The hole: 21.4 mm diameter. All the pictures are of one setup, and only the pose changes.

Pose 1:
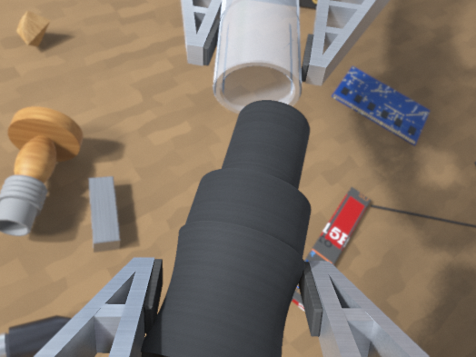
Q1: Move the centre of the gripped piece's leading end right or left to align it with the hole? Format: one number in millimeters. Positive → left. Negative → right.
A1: 5.2
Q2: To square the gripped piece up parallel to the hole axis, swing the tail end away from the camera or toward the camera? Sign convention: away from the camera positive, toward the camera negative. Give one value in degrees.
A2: 2
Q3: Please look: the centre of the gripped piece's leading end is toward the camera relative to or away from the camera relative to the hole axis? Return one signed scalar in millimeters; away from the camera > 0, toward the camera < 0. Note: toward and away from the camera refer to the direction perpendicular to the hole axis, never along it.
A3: 0.7
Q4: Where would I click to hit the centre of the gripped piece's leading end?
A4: (274, 122)
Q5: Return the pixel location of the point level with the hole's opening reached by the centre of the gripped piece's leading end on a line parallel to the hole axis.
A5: (274, 93)
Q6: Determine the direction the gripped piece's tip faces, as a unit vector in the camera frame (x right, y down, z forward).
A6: [0.27, -0.80, 0.54]

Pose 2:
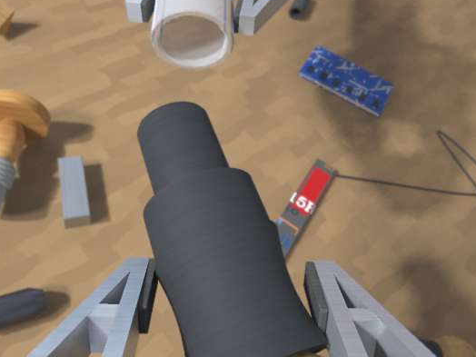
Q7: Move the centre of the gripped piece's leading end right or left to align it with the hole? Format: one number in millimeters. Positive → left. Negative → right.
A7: -4.1
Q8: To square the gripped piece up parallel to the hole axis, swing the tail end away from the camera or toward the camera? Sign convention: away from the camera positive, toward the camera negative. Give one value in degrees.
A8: 4
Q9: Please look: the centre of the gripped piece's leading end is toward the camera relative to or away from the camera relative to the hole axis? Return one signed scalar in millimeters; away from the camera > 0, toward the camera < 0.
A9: 1.8
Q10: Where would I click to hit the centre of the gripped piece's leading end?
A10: (172, 124)
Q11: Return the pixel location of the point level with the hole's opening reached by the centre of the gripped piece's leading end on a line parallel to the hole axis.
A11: (179, 45)
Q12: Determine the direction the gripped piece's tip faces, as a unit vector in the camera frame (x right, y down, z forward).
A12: [-0.33, -0.78, 0.52]

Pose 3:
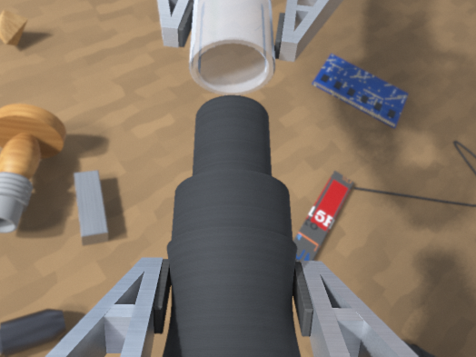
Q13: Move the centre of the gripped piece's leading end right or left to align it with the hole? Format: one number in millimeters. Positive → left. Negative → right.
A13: 0.0
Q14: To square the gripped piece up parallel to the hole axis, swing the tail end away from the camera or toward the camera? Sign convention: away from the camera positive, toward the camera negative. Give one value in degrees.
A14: 0
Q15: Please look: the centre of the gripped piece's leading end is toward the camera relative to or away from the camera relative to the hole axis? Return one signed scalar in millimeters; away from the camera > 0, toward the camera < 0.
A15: 0.0
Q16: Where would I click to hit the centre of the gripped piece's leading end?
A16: (232, 116)
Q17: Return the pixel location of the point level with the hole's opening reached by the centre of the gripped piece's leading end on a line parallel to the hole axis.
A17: (232, 69)
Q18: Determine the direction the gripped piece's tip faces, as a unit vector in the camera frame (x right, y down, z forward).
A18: [0.01, -0.84, 0.54]

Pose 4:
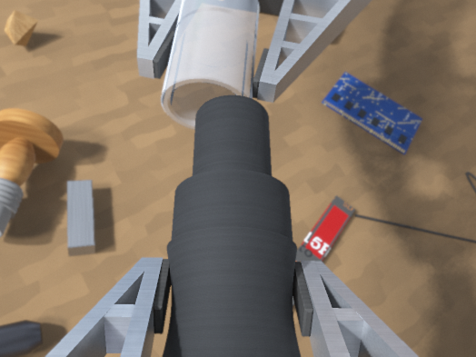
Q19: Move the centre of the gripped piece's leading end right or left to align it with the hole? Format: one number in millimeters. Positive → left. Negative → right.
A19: 7.9
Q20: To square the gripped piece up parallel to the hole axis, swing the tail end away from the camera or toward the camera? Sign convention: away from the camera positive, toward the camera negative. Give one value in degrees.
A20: 0
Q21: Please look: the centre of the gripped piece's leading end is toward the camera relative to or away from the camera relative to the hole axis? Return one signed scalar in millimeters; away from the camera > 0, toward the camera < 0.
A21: -1.2
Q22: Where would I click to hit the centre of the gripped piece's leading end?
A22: (232, 116)
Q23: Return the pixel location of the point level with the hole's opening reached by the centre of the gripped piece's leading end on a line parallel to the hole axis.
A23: (232, 108)
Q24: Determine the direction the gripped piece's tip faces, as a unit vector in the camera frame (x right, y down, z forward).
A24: [0.01, -0.84, 0.54]

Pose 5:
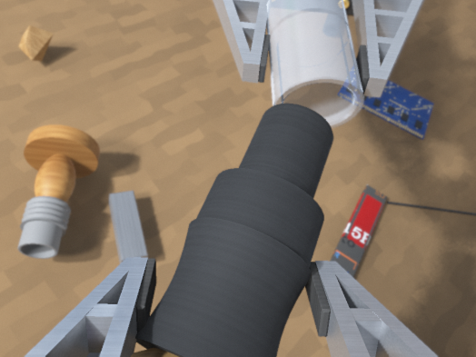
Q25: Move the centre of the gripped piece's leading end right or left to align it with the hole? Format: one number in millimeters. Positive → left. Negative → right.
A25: -6.5
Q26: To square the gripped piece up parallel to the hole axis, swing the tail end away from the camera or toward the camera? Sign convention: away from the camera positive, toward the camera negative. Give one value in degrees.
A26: 6
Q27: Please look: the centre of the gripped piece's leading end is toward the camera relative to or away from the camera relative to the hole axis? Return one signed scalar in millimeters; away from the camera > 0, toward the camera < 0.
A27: -3.2
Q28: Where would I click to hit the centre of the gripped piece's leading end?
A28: (298, 127)
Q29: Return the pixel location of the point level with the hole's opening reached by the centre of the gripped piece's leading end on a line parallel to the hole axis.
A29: (295, 103)
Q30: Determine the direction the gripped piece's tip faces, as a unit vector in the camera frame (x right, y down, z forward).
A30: [0.39, -0.77, 0.50]

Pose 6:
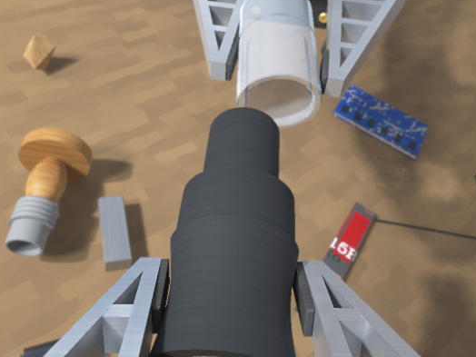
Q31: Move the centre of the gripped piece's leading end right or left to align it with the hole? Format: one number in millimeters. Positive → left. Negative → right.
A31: -10.7
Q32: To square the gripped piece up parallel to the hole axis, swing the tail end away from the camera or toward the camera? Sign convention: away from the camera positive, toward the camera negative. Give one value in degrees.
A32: 6
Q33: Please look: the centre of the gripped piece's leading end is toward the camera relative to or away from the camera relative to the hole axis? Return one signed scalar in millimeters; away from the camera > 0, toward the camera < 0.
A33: -0.9
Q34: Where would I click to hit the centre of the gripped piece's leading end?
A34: (244, 131)
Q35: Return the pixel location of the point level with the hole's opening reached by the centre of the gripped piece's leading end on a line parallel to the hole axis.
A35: (245, 102)
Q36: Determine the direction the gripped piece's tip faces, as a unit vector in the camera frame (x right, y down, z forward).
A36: [0.10, -0.74, 0.67]

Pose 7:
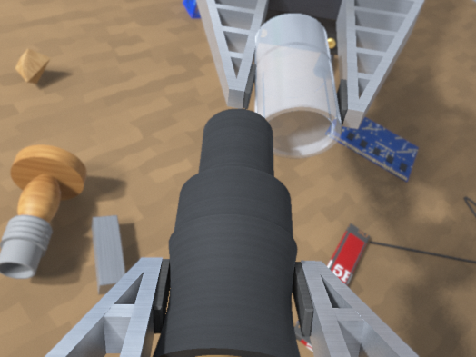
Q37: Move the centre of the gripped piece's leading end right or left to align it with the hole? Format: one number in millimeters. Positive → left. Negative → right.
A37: -18.4
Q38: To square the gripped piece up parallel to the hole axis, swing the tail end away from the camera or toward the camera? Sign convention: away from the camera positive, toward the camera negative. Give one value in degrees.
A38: 6
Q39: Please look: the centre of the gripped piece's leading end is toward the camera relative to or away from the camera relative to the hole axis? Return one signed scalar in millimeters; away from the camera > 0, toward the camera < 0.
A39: -5.2
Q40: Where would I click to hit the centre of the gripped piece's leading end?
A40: (238, 132)
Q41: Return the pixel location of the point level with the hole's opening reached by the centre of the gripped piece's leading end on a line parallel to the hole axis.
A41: (238, 126)
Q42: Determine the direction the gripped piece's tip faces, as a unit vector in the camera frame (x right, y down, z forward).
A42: [0.06, -0.73, 0.68]

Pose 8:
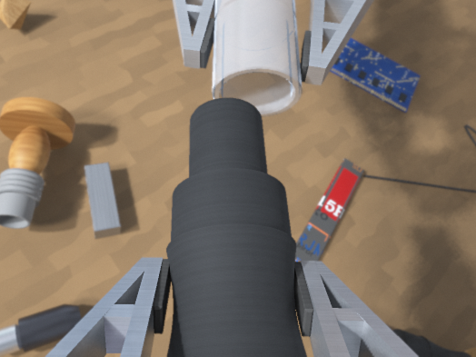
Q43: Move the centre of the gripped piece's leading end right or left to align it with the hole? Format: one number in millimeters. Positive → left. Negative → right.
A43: -9.2
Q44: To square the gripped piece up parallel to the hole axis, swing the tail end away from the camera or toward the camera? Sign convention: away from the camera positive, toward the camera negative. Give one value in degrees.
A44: 7
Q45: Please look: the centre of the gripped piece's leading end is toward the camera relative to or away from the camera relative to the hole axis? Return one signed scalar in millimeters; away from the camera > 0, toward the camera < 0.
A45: 0.5
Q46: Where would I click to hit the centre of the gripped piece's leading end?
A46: (225, 119)
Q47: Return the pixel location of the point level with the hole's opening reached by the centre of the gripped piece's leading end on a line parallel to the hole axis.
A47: (226, 96)
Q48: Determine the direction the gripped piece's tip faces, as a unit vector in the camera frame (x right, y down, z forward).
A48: [-0.03, -0.82, 0.57]
